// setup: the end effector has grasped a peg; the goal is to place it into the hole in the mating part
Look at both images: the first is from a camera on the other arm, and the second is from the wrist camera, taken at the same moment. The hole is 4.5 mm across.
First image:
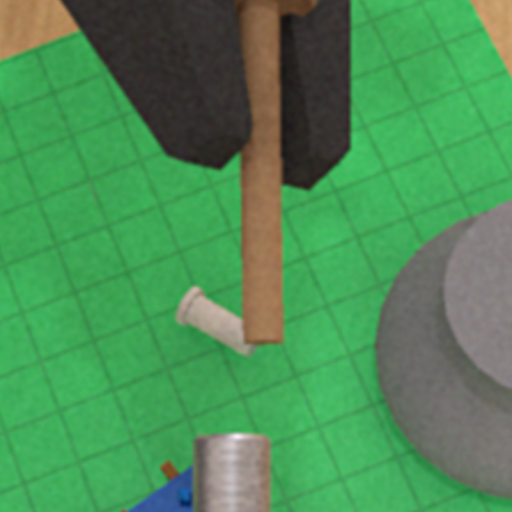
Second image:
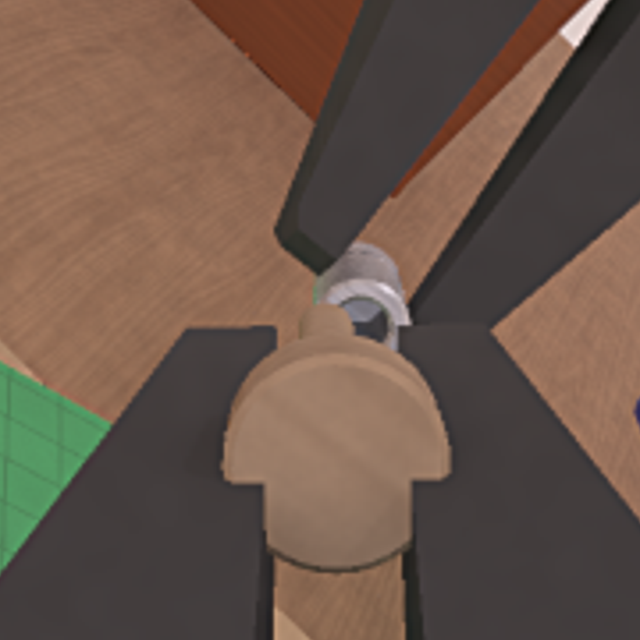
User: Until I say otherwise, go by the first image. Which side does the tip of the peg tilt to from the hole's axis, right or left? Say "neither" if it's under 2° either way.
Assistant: neither
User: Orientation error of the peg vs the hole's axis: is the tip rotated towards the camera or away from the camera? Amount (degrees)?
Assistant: Away, 1°
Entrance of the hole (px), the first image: (231, 436)
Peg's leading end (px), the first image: (263, 342)
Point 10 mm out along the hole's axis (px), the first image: (231, 338)
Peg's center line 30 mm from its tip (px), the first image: (258, 47)
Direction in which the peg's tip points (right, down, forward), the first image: [0.02, 1.00, 0.01]
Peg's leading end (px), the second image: (325, 329)
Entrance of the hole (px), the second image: (360, 328)
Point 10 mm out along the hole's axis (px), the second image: (362, 352)
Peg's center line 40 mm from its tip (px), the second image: (336, 461)
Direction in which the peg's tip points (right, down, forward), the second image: [-0.03, -0.16, 0.99]
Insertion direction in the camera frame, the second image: [-0.01, -0.16, 0.99]
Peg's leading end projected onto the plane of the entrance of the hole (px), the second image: (325, 308)
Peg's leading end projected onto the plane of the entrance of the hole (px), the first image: (263, 436)
